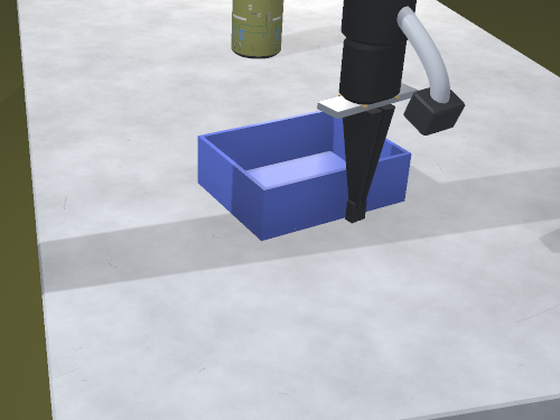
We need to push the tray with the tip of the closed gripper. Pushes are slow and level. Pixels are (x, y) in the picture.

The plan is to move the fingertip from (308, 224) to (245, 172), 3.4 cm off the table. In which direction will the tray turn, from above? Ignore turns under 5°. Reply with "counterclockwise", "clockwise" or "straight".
clockwise

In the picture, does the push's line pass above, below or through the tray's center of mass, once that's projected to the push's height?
Below it

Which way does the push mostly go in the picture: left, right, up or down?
left
